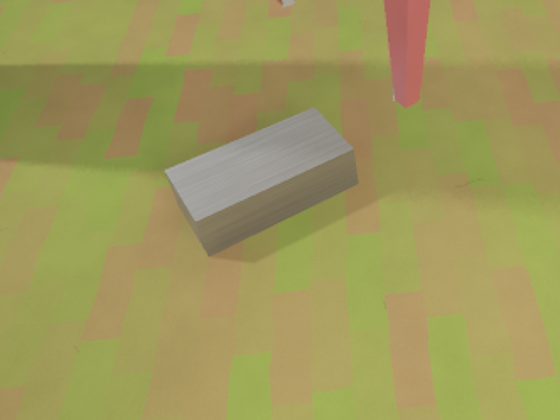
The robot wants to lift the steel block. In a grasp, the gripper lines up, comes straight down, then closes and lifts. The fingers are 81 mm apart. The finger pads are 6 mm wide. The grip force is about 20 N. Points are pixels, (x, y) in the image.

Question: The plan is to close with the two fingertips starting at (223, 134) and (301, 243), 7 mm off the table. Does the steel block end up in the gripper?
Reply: Yes
